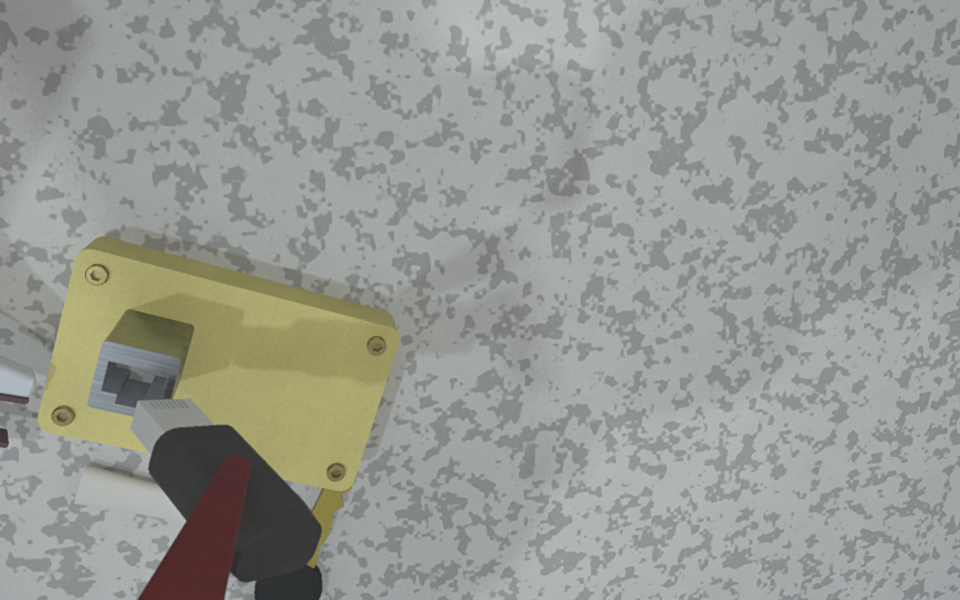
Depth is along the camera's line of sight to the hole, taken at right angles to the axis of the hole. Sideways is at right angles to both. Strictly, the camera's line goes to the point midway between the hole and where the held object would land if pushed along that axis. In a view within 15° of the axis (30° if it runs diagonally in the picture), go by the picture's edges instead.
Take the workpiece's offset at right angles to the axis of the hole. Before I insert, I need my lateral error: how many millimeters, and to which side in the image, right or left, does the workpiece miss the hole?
7 mm, right

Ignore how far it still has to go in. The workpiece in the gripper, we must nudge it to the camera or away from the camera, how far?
To the camera, 2 mm.

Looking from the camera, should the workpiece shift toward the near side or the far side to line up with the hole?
Near side

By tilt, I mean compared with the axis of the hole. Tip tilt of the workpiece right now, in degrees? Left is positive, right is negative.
+33.8°

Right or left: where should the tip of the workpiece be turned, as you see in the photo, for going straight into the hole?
right

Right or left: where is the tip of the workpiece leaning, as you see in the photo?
left
